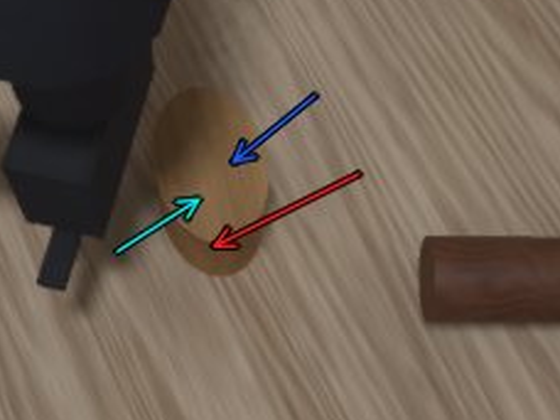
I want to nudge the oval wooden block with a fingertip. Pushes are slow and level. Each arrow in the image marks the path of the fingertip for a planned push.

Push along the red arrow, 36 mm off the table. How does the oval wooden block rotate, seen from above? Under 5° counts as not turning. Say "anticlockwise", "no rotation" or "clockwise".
clockwise
